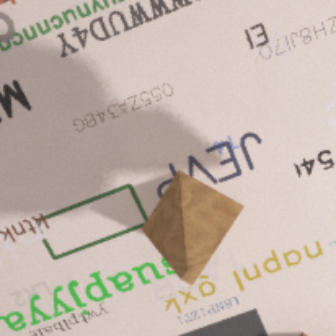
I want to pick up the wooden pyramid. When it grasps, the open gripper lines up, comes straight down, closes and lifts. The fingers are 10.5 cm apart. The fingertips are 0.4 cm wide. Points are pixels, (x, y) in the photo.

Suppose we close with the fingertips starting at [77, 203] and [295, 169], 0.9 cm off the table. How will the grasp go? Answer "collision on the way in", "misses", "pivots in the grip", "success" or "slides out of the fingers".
slides out of the fingers
